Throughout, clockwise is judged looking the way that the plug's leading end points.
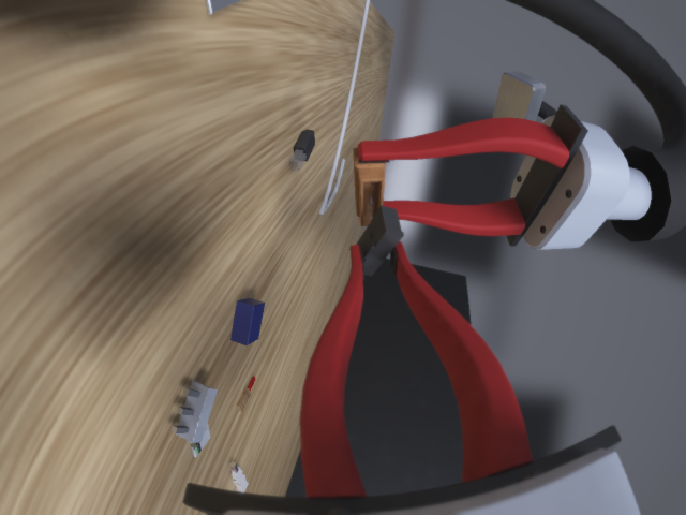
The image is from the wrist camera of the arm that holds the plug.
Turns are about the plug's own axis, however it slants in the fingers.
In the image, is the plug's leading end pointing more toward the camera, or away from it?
away
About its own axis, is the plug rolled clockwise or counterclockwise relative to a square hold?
clockwise
